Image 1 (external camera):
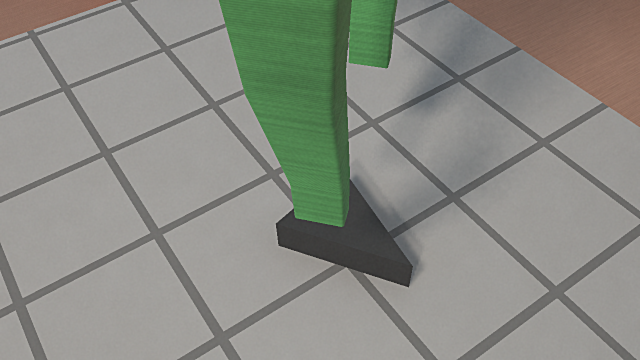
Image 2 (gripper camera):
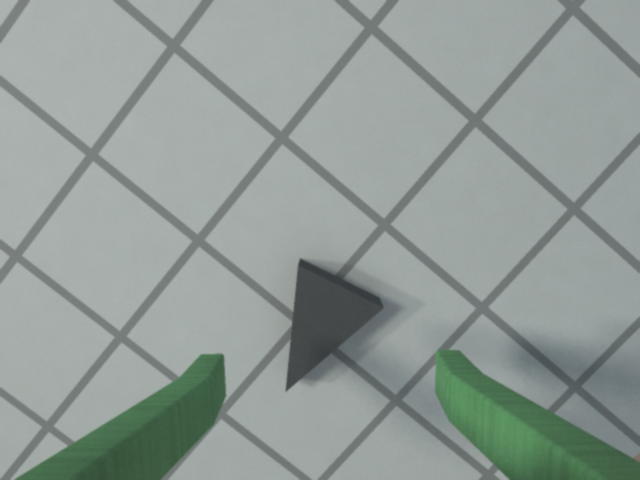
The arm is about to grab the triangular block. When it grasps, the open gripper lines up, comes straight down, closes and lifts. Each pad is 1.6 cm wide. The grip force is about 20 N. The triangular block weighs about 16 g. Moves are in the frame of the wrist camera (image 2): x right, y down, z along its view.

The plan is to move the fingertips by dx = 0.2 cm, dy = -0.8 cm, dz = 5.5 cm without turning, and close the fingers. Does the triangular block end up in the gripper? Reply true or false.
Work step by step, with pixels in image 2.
Open fingertips: (254, 322) and (410, 319)
Their height above the table: 0.9 cm
Way in: clear.
The fingers overlap it by 0.7 cm from their tips.
Width at the pads: 3.2 cm
Once gripped, the pads press on it about 20° from head-on.
Weight: about 16 g
Center of mass: (322, 317), 0.4 cm horizontally from the middle of where it's gripped
The pads can hold that.
Answer: true

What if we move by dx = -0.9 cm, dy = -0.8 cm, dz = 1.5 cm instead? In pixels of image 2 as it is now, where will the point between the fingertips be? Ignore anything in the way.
(304, 339)

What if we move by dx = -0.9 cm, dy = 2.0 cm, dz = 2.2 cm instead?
(305, 410)

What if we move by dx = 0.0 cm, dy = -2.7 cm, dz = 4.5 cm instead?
(327, 281)

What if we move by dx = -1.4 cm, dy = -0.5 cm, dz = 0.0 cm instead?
(286, 358)

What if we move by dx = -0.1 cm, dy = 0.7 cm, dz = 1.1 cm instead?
(325, 384)

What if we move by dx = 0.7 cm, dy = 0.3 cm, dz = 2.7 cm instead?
(345, 362)
